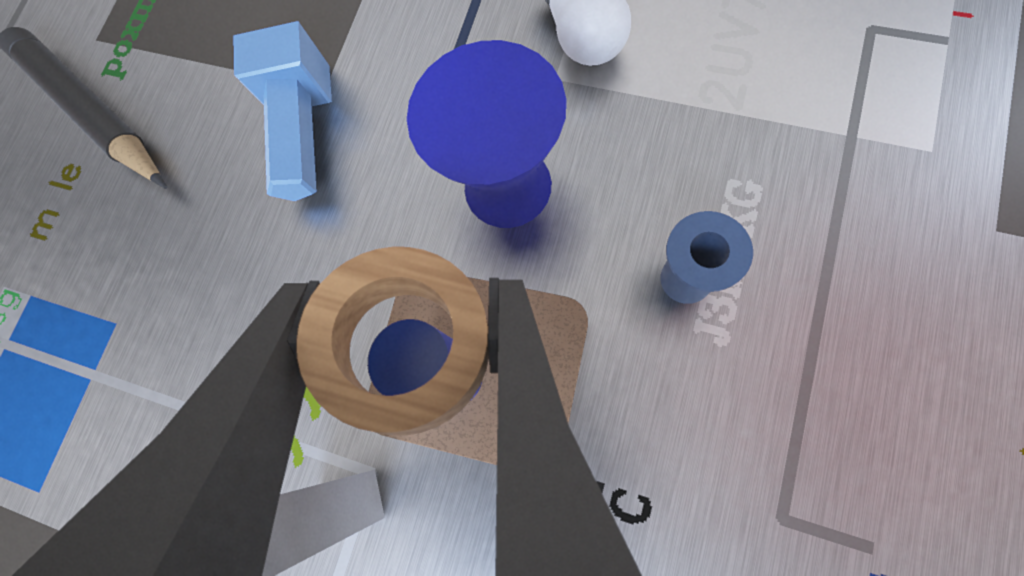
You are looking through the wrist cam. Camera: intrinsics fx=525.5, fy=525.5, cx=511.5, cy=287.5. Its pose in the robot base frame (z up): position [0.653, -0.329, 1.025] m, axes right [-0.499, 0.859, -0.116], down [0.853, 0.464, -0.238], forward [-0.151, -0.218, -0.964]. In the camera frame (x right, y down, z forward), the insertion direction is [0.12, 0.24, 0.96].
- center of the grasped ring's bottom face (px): [404, 347]
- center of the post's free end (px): [407, 360]
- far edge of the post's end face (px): [370, 346]
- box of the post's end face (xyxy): [367, 319, 448, 402]
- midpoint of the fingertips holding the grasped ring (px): [408, 296]
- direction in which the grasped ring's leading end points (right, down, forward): [0.00, 0.31, 0.95]
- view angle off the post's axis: 19 degrees
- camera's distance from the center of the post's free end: 13.8 cm
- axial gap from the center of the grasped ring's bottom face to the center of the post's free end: 13.6 mm
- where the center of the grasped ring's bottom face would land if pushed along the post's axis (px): [421, 354]
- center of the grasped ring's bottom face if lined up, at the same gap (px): [389, 353]
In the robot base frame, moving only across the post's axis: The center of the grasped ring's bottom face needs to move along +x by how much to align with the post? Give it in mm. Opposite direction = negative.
3.1
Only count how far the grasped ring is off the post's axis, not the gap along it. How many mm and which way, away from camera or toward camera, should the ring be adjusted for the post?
2.8 mm away from the camera.
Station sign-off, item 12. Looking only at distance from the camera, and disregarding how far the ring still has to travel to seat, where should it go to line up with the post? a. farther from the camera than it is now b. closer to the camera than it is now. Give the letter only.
a
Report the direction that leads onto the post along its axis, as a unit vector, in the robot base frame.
[0.00, 0.00, -1.00]
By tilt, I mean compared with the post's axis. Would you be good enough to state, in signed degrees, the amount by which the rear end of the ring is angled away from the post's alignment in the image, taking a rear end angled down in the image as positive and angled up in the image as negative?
-6°
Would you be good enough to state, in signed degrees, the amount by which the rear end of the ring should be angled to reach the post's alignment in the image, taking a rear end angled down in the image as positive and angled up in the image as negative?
+6°
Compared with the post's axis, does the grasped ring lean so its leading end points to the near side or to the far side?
far side
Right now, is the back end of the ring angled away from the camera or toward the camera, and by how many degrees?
Toward the camera, 5 degrees
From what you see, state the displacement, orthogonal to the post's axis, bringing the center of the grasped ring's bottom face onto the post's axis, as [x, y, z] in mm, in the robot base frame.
[3.1, -2.4, 0.0]
